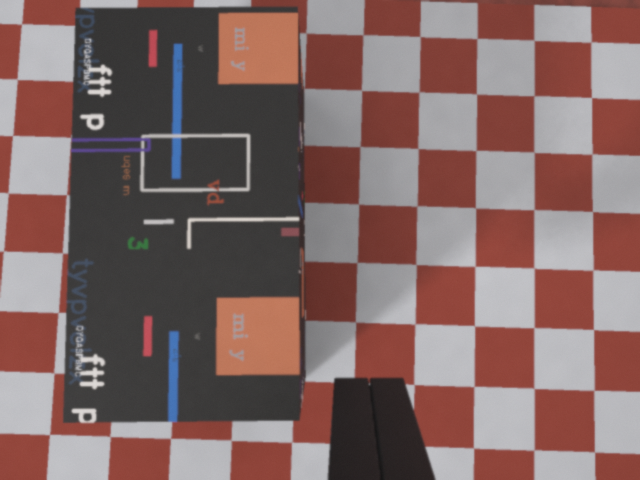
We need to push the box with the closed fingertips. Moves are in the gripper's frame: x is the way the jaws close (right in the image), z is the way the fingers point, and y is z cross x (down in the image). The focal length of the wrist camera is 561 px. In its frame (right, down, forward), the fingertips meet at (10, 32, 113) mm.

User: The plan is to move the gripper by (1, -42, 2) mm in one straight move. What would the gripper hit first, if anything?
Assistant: Nothing
